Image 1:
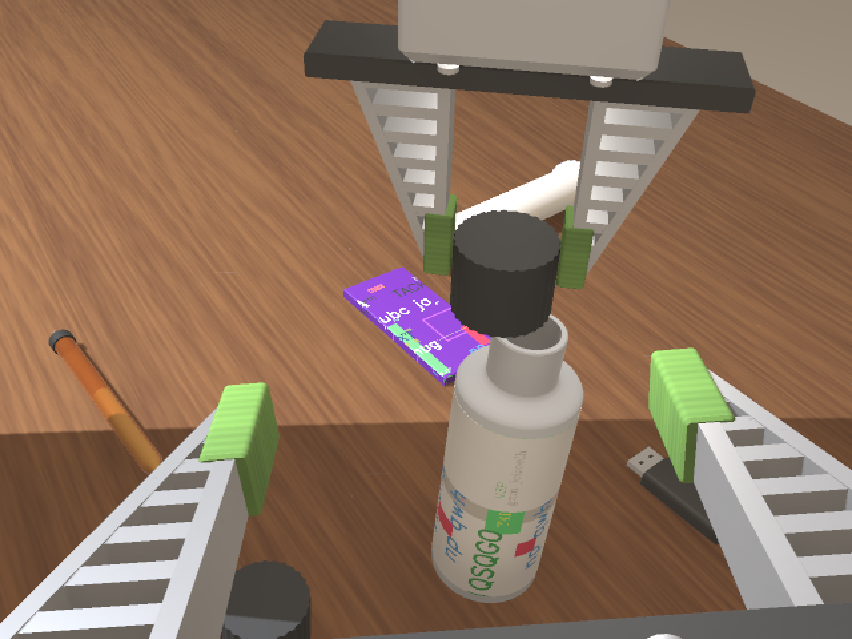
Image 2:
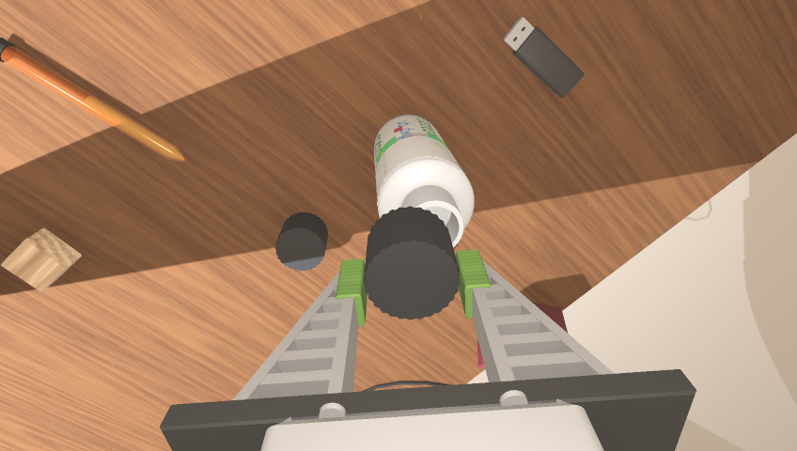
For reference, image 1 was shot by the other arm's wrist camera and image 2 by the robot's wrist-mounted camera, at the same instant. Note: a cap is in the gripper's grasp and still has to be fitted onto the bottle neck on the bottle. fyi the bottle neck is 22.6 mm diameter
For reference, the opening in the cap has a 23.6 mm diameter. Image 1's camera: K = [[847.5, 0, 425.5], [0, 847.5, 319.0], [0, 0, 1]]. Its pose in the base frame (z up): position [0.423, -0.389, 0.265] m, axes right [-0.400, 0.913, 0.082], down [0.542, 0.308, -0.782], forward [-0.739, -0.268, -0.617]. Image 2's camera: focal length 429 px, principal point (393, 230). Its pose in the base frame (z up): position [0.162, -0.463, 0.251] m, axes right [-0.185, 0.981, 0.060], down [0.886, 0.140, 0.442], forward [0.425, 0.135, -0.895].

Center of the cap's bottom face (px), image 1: (500, 305)
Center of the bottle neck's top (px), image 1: (530, 329)
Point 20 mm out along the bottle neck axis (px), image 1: (542, 275)
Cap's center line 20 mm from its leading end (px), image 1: (506, 248)
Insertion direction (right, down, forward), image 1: [-0.08, 0.78, 0.62]
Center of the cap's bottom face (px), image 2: (408, 244)
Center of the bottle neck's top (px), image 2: (434, 229)
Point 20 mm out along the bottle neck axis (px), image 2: (442, 256)
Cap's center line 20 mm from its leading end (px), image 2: (411, 276)
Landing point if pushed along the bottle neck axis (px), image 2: (406, 234)
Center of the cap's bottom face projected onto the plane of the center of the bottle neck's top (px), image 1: (496, 326)
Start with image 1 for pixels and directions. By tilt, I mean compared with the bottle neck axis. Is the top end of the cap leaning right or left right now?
Left
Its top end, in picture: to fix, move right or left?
right
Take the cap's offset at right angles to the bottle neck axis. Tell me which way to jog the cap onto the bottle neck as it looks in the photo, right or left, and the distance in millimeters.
Right, 10.1 millimeters
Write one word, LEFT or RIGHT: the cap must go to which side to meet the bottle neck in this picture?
RIGHT
